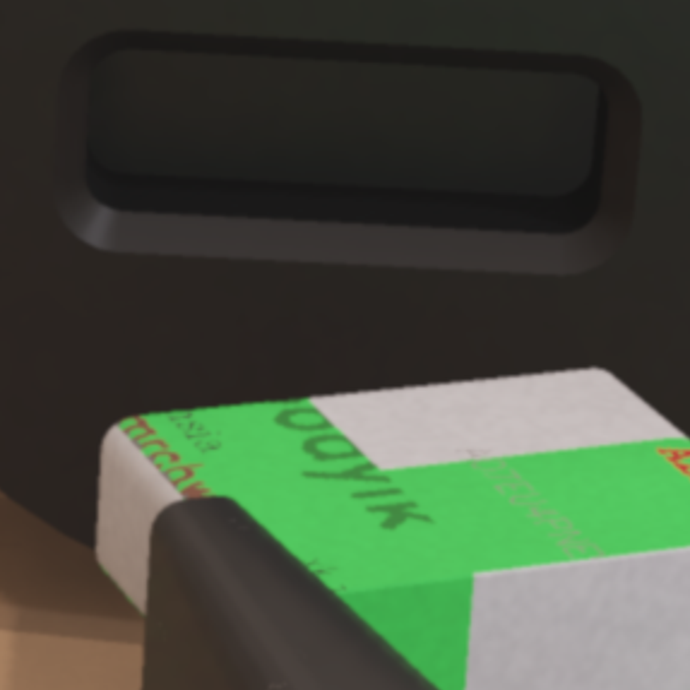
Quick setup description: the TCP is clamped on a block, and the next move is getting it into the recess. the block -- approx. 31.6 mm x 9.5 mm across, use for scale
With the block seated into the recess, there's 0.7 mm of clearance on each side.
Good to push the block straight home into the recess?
Not yet. Swing the block's back end 21° to the left, pivoting on its leading end. Move the block 1 mm to the right and 6 mm nearer to the camera. Then guide it straight in.
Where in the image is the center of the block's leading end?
(362, 470)
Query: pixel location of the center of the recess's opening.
(348, 153)
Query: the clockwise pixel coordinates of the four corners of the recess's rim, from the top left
(91, 57), (614, 86), (599, 247), (82, 220)
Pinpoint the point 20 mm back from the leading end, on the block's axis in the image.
(511, 615)
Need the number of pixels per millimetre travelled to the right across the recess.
15.8
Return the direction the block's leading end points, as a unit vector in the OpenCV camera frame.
[-0.42, -0.30, 0.86]
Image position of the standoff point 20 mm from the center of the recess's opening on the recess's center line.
(357, 271)
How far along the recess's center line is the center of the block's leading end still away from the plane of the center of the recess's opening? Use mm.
35 mm
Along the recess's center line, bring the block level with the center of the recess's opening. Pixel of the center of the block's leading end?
(344, 240)
